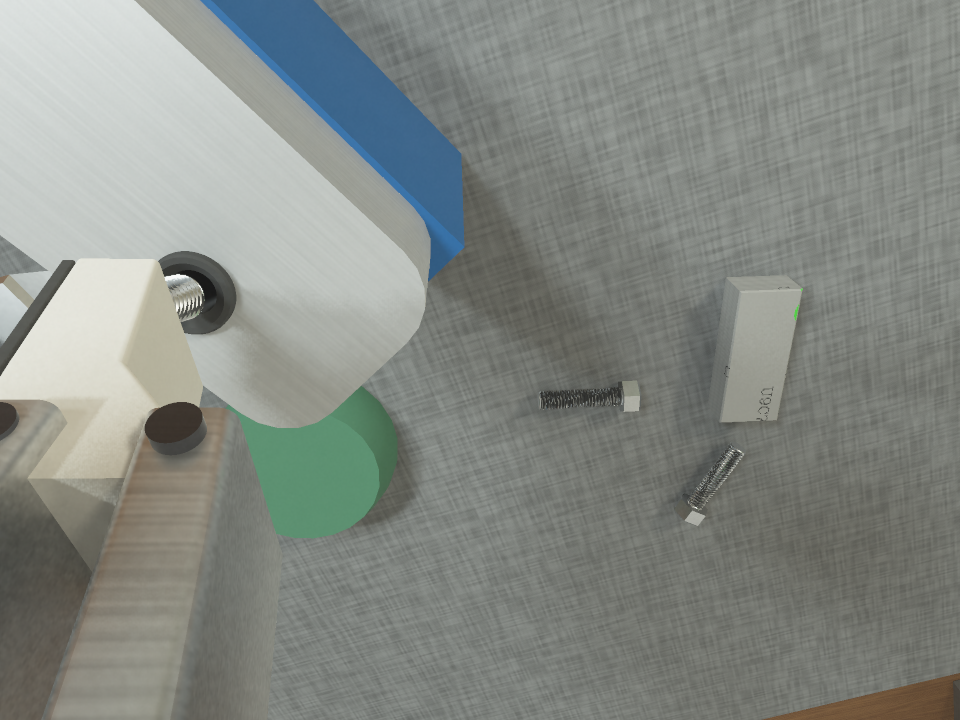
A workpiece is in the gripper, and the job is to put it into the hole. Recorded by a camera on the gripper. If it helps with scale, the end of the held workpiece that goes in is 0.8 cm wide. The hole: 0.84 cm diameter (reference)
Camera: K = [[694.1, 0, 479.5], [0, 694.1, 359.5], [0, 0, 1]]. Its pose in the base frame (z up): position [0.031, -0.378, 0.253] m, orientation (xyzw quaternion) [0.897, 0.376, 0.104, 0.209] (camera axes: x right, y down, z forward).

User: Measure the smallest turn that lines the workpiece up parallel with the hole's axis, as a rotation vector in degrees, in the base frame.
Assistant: [6, 16, 0]

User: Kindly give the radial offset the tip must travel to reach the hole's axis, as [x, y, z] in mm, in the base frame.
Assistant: [0.5, -0.6, 0.0]

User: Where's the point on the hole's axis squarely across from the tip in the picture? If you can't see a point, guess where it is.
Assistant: x=184, y=301

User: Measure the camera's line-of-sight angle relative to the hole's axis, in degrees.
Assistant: 29.7

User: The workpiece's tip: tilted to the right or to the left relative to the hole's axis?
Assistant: right

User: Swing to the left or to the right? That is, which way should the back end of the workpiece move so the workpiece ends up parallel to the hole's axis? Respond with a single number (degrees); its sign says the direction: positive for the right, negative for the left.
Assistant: 7.2

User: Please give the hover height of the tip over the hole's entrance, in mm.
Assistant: 2.3

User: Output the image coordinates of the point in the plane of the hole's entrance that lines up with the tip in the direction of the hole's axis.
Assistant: x=188, y=292

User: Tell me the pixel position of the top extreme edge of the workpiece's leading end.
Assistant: x=182, y=274

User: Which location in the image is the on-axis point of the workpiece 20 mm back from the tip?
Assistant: x=111, y=312

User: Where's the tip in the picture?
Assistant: x=183, y=297

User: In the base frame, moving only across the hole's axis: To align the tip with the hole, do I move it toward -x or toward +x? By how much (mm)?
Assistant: 0.5 mm +x

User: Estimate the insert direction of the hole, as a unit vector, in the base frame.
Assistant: [0.00, 0.00, -1.00]

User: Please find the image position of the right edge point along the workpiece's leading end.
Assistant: x=205, y=297

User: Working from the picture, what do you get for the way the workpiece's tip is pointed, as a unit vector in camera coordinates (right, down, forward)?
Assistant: [0.10, -0.20, 0.98]

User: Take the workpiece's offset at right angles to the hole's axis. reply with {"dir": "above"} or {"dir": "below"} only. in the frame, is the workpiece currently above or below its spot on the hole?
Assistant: {"dir": "above"}

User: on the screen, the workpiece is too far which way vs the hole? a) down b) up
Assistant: b

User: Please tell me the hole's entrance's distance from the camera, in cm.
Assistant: 13.1 cm

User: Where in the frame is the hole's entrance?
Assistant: x=188, y=296

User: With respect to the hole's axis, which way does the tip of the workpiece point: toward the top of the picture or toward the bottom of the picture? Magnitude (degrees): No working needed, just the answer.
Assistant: 15.6° down

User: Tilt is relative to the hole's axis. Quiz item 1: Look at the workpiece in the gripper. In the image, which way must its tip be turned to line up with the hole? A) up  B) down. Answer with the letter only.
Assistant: A

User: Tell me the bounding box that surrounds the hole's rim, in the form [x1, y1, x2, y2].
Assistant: [163, 273, 213, 318]
